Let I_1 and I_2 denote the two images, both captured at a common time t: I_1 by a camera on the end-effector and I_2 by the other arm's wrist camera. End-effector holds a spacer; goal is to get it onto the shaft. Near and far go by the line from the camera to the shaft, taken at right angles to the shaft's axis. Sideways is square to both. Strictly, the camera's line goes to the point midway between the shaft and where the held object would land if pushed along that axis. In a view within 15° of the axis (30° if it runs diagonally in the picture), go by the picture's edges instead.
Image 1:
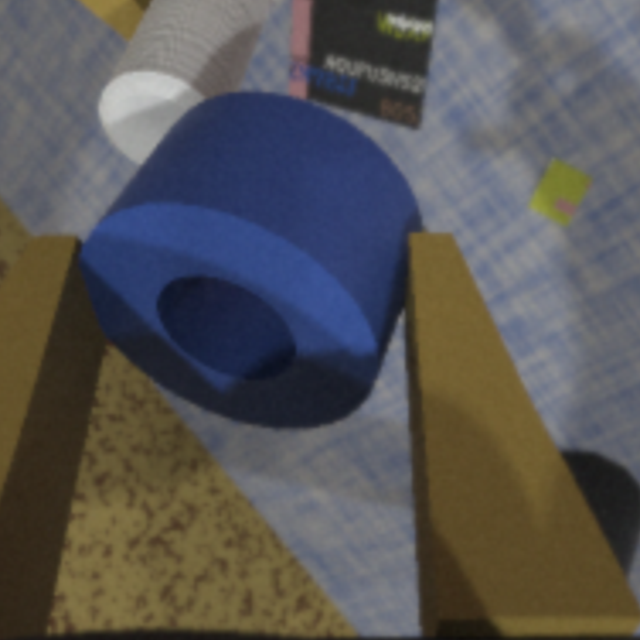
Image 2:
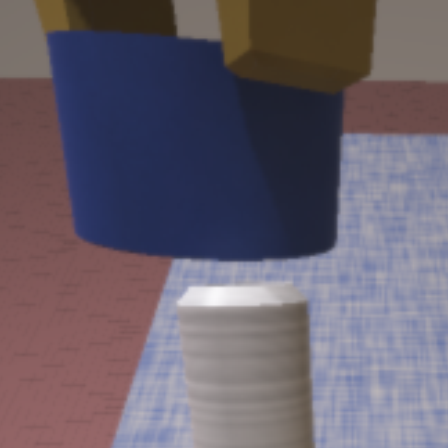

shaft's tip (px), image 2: [241, 284]
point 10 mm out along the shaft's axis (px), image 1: [135, 183]
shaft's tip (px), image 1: [156, 134]
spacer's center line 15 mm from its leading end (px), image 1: [247, 291]
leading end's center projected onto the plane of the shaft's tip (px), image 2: [214, 280]
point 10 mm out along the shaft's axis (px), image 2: [234, 193]
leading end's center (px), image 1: [288, 214]
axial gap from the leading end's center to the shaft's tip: 5.9 mm
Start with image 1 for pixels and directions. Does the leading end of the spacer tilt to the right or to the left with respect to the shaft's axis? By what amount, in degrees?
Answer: right, 10°
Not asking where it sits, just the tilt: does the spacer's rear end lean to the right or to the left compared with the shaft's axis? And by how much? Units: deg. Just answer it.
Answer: left, 10°
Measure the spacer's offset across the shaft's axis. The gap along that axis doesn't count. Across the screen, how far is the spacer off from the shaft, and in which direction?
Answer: 19.9 mm to the right
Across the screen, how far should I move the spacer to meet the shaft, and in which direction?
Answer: 19.9 mm to the left
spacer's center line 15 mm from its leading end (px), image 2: [204, 113]
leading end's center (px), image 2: [209, 236]
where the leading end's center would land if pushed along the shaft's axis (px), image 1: [295, 185]
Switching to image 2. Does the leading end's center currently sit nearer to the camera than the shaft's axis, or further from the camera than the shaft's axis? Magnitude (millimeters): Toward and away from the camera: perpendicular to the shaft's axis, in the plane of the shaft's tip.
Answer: further, 19.5 mm
